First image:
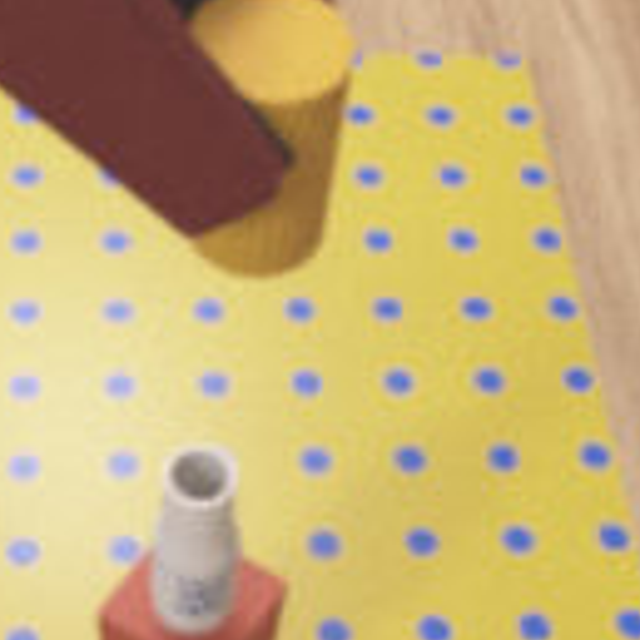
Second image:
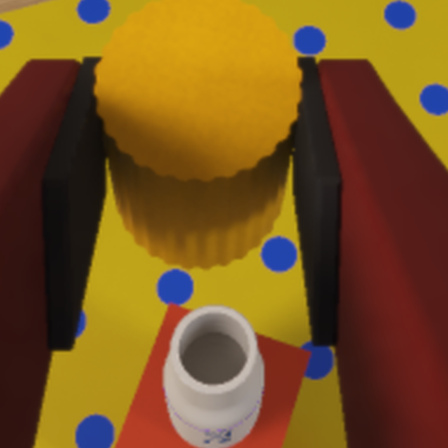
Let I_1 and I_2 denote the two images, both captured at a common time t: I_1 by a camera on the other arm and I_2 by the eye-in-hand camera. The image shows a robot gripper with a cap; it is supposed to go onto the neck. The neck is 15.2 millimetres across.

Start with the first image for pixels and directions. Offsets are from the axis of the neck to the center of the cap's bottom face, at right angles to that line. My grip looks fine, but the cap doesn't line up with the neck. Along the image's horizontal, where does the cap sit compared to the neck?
To the right of it.

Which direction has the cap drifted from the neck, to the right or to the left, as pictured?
It has drifted to the right.

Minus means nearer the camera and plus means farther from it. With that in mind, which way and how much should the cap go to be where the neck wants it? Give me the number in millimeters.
-1 mm

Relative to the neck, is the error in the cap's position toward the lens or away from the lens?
Away from the lens
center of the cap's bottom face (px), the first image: [253, 223]
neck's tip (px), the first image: [200, 475]
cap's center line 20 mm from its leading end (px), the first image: [264, 116]
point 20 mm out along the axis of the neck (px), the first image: [203, 415]
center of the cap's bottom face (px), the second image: [200, 185]
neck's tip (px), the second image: [214, 348]
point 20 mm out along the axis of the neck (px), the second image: [213, 321]
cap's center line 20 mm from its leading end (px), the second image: [199, 125]
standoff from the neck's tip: 68 mm
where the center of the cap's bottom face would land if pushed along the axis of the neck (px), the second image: [204, 315]
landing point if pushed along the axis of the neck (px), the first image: [229, 474]

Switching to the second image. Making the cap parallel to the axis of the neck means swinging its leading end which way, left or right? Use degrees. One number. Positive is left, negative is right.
0

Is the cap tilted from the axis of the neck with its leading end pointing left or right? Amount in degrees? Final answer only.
0 degrees

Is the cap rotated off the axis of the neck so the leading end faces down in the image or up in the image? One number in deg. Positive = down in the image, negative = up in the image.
0
